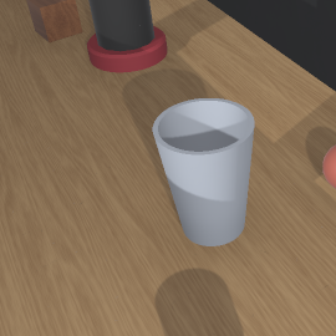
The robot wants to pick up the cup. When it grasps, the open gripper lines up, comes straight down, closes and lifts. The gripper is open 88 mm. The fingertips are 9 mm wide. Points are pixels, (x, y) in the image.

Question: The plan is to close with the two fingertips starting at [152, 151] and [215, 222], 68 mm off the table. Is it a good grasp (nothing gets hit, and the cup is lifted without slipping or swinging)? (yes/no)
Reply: no
